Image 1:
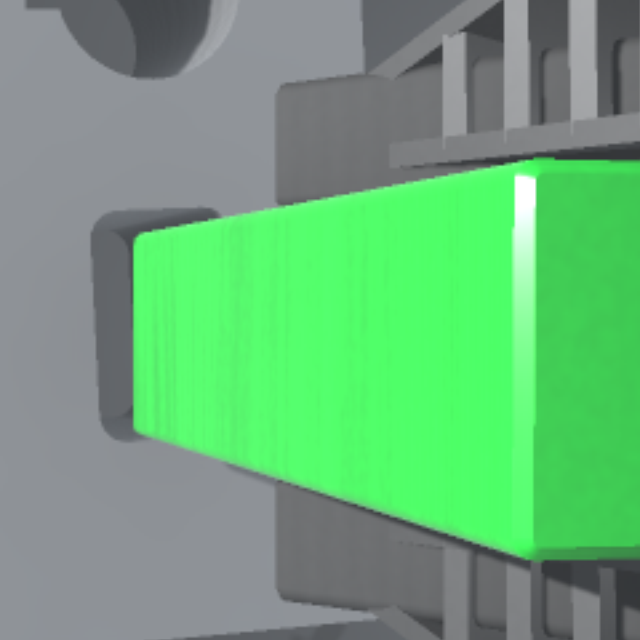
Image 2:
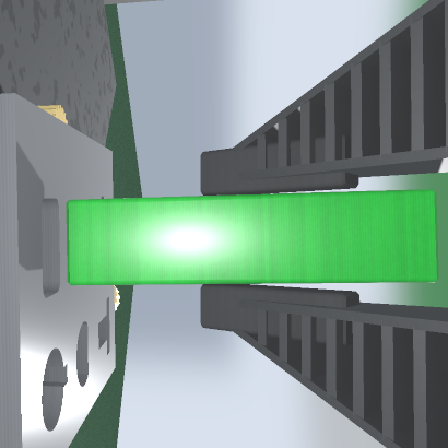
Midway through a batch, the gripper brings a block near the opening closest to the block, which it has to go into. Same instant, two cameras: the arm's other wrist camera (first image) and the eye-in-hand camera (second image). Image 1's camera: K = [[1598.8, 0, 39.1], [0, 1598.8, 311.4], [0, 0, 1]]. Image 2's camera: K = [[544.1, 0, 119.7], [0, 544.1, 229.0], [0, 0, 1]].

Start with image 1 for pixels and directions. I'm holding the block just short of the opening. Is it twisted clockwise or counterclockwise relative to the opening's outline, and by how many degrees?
Clockwise, 3.2 degrees.
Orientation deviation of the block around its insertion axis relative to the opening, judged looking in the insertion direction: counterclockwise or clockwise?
clockwise
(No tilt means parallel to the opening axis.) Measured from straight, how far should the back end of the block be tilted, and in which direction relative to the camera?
2.0°, away from the camera
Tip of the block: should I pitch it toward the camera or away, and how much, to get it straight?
Toward, 2.0°
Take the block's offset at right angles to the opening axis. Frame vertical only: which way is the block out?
Toward the bottom
